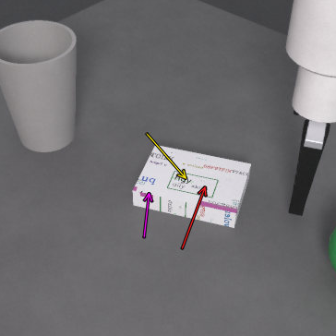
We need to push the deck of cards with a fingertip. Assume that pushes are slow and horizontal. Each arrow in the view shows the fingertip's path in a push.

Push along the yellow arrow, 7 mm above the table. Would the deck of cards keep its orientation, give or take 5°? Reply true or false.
false
